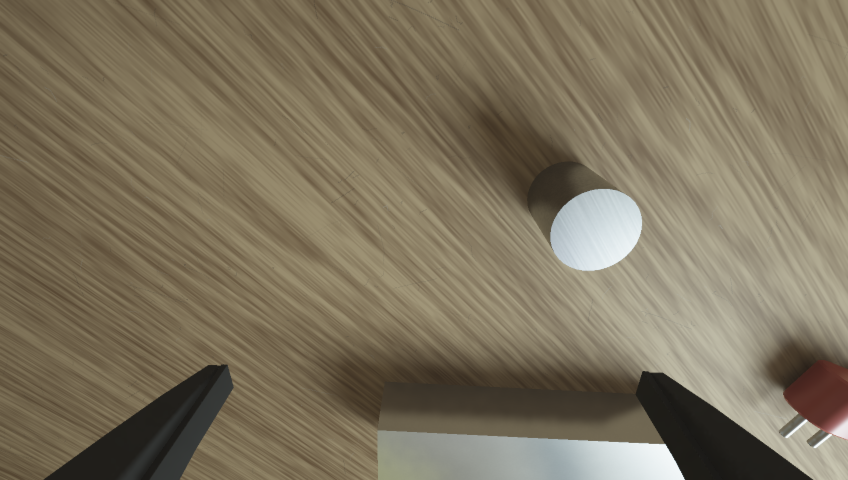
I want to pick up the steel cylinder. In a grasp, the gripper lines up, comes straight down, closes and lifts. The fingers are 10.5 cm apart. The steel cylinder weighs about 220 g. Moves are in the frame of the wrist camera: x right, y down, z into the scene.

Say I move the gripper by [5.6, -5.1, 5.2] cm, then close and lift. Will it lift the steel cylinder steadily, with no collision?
Yes

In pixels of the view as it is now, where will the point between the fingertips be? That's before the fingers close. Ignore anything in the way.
[571, 201]

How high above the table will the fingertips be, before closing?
1.7 cm

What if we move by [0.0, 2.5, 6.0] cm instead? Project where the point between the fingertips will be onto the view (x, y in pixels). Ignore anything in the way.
[429, 388]

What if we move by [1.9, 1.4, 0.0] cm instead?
[506, 432]

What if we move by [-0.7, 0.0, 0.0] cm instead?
[404, 378]

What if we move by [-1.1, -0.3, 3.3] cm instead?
[399, 334]
